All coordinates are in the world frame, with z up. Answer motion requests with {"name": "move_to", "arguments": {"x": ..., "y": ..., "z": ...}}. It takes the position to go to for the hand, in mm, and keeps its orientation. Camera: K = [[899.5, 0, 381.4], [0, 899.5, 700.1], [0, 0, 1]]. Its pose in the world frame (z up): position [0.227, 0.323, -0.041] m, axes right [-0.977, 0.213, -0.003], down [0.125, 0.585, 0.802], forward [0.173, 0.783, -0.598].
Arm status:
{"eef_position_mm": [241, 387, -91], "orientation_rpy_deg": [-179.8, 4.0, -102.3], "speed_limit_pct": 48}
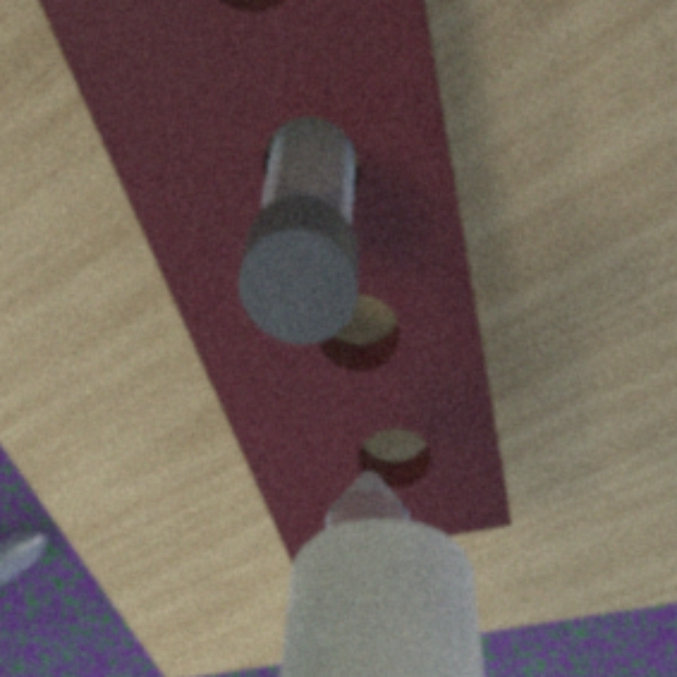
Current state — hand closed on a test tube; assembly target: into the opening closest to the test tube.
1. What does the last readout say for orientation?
[-179.8, 4.0, -102.3]
